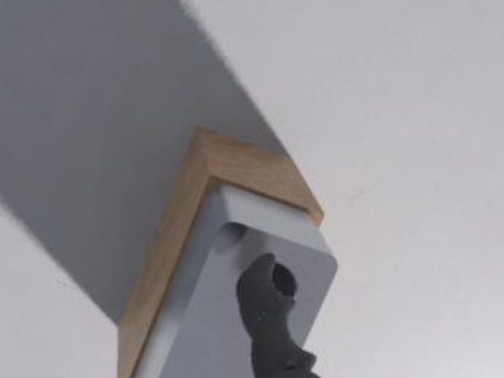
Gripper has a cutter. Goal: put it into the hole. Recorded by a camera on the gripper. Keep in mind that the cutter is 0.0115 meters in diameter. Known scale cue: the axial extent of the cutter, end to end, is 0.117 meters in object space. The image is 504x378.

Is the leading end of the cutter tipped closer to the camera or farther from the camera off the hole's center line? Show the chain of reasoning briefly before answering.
If it were straight, the cutter would be seen about 21° from end-on
It's seen about 19° from end-on
Its tail end leans 21 - 19 = 2° closer to the camera, so its leading end points farther from the camera
Answer: farther
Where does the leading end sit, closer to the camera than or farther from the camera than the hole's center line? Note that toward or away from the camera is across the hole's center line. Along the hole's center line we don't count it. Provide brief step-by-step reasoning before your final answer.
Leading end at (257, 273), hole at (266, 289)
Gap along the axis ≈ 6.8 mm
Pushed straight in, it lands at (254, 263)
Its miss has a component of 29.2 px closer to the camera
Scale that way ≈ 4.11 px/mm
Offset = 29.2 / 4.11 = 7.1 mm
Answer: closer
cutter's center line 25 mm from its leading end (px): (269, 313)
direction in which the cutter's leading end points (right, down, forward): [0.03, -0.28, 0.96]
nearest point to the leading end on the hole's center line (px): (270, 301)
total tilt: 2°
